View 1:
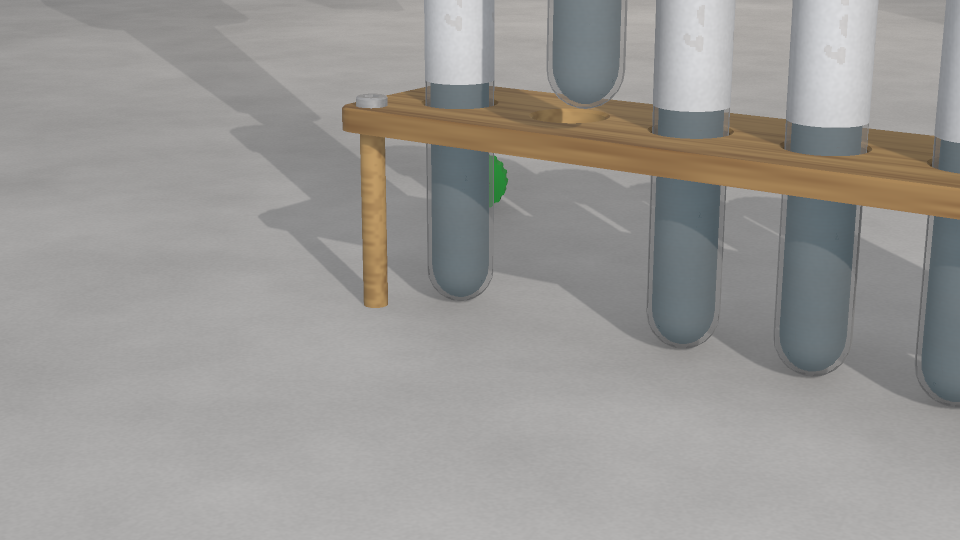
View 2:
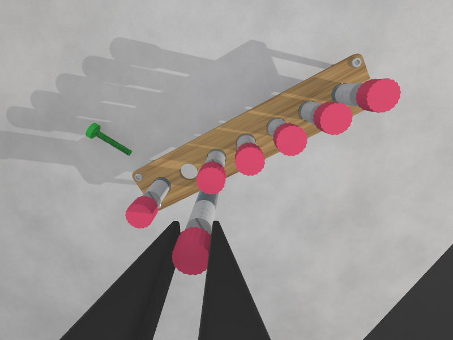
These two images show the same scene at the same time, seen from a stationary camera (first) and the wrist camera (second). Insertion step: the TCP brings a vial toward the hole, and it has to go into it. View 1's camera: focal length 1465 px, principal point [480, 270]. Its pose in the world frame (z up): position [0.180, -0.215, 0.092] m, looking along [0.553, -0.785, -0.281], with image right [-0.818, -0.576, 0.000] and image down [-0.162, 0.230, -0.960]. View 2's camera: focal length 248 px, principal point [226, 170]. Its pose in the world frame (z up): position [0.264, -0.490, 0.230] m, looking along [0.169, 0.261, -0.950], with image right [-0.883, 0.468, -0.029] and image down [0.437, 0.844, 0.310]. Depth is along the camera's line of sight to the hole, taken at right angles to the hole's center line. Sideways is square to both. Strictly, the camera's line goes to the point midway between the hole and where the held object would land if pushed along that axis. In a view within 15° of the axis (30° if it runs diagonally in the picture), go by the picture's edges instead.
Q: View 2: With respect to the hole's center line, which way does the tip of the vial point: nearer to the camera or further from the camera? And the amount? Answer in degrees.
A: 0°
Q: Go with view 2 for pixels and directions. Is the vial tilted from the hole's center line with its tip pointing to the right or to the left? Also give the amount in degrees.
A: right, 1°
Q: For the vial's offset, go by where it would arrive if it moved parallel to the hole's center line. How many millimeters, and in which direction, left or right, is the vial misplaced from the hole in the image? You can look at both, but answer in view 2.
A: 20.4 mm, right
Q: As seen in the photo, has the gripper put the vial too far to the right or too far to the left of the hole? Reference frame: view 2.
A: It has put it too far to the right.
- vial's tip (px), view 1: [584, 107]
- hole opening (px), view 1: [569, 115]
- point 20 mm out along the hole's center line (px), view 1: [571, 9]
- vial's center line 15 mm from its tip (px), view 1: [586, 21]
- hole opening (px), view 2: [188, 172]
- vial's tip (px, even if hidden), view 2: [211, 184]
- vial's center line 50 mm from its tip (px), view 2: [203, 213]
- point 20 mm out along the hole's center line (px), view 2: [183, 181]
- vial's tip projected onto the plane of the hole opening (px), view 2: [212, 181]
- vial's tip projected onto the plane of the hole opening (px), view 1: [584, 136]
